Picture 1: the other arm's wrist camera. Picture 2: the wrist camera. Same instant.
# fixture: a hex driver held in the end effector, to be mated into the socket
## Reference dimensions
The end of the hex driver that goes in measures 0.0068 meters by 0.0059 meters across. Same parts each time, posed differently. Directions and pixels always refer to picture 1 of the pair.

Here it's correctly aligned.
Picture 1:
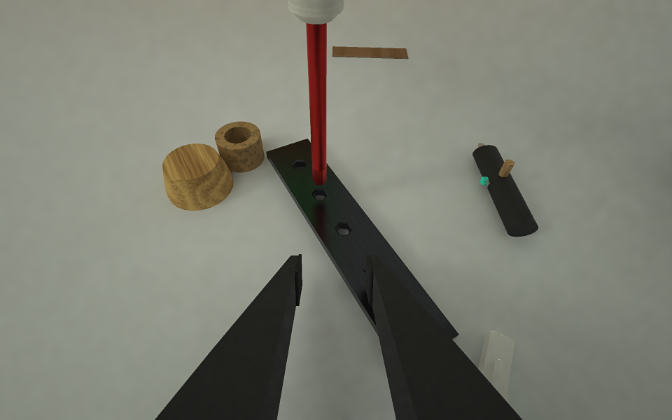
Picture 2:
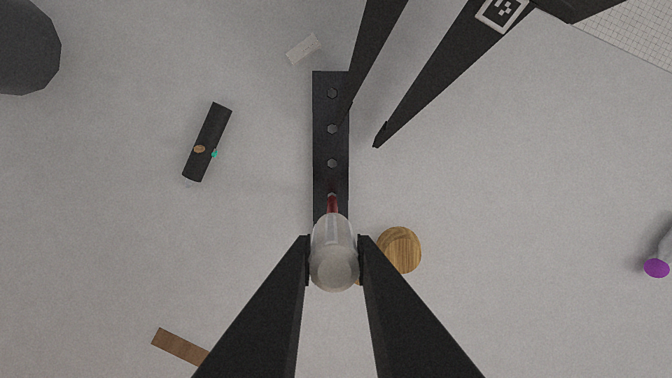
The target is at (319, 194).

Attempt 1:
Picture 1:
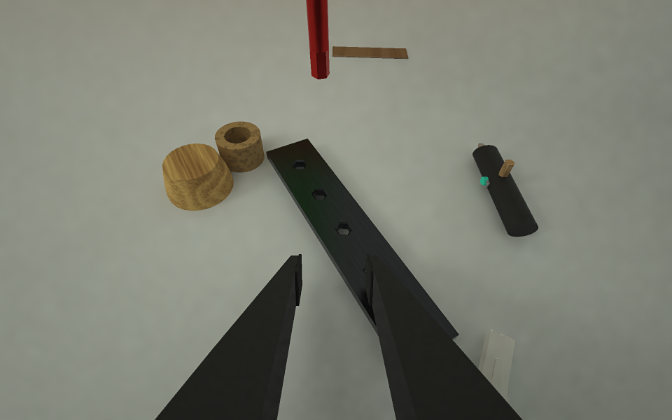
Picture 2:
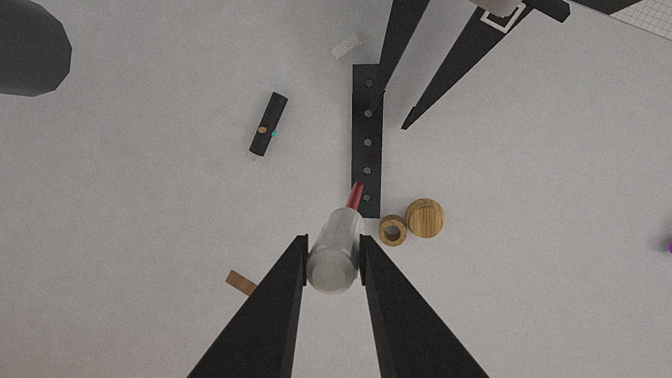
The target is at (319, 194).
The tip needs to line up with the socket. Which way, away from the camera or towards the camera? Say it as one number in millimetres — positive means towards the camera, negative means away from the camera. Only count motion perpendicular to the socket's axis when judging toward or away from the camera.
+0.6
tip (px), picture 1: (320, 75)
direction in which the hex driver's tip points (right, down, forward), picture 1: [0.01, 0.66, 0.76]

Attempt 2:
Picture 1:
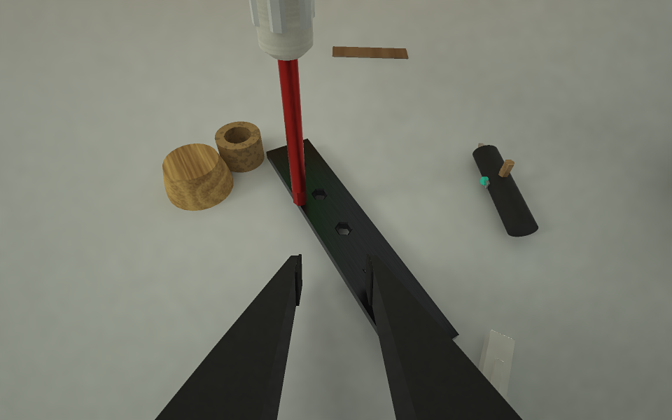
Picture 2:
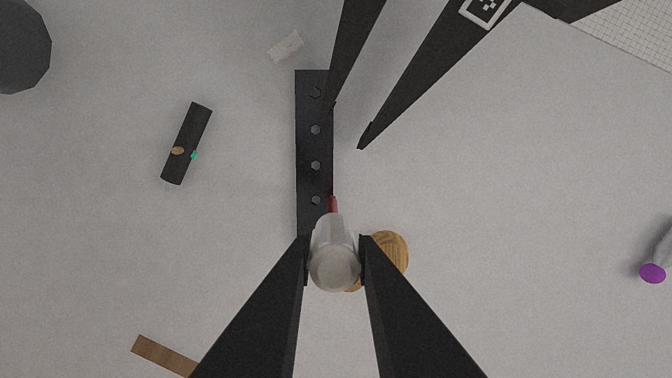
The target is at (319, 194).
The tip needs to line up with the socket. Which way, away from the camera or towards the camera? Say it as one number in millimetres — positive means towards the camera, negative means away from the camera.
-5.2
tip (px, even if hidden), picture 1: (300, 201)
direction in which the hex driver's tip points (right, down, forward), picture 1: [-0.02, 0.64, 0.77]

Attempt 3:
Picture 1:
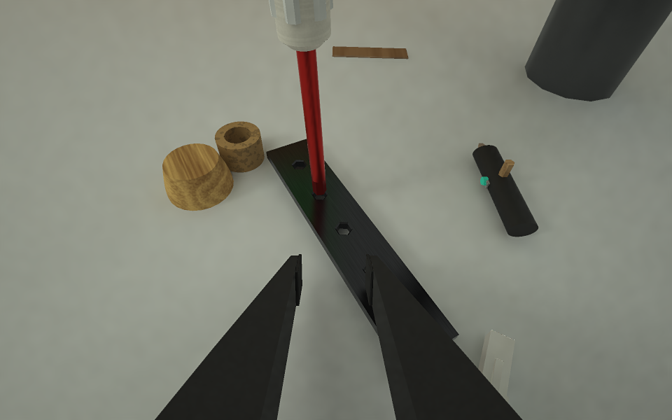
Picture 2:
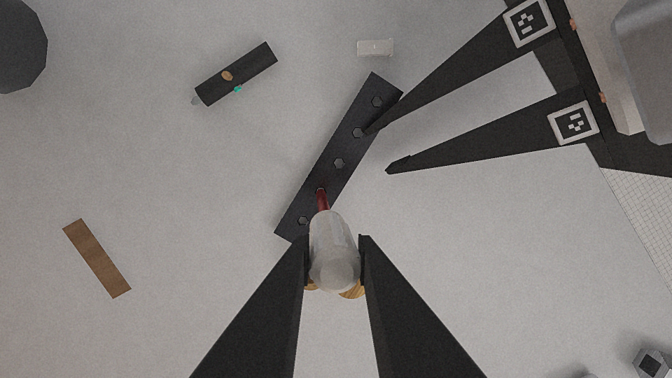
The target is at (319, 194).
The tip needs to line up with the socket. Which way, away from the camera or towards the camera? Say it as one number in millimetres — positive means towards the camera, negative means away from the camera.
0.0
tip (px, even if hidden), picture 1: (319, 191)
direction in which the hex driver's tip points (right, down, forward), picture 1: [0.03, 0.62, 0.79]
